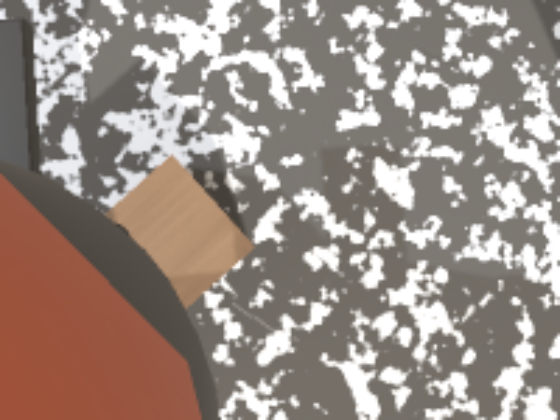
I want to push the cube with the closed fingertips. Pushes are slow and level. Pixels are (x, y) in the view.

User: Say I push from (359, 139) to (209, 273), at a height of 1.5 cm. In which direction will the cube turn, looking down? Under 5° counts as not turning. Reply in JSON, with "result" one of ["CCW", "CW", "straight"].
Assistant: {"result": "CW"}
